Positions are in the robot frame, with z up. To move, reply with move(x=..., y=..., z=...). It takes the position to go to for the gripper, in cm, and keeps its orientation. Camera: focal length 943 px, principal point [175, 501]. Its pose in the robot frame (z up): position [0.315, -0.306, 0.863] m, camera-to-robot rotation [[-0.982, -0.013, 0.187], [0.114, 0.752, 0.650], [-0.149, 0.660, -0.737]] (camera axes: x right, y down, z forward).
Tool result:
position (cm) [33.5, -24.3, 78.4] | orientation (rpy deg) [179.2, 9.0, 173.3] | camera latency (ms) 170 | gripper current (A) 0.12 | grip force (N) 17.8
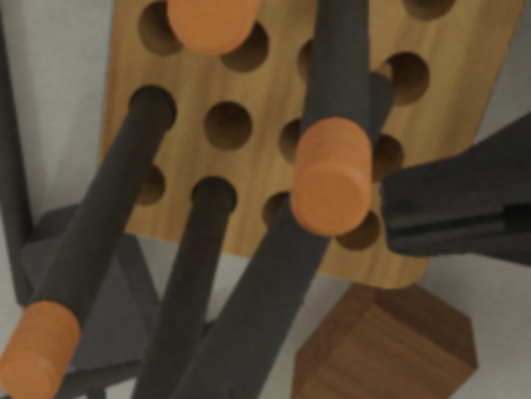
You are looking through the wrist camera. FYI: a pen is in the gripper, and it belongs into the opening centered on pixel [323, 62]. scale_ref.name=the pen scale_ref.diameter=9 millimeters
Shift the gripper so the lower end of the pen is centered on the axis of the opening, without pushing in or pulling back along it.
move(x=34.8, y=-24.4, z=78.4)
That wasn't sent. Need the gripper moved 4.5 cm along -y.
move(x=33.5, y=-28.8, z=78.4)
